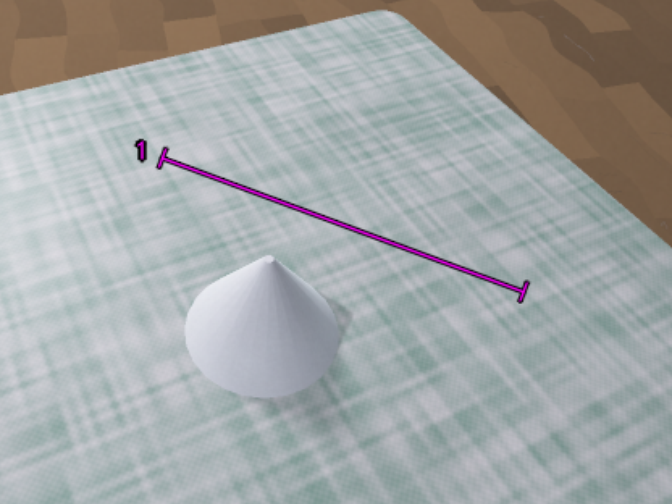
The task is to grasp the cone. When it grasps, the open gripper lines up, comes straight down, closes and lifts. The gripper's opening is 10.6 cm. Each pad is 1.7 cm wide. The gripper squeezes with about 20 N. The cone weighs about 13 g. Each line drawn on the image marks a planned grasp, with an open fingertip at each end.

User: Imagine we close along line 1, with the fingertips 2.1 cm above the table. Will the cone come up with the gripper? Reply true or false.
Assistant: false
